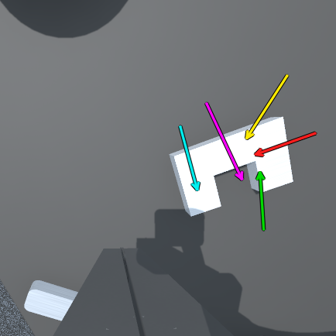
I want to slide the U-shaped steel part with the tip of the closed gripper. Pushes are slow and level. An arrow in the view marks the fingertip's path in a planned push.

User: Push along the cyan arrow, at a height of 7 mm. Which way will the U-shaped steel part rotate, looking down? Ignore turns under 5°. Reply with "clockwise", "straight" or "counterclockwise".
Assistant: counterclockwise

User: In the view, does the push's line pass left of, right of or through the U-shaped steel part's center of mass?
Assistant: Left of it

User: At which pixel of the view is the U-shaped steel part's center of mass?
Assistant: (229, 164)
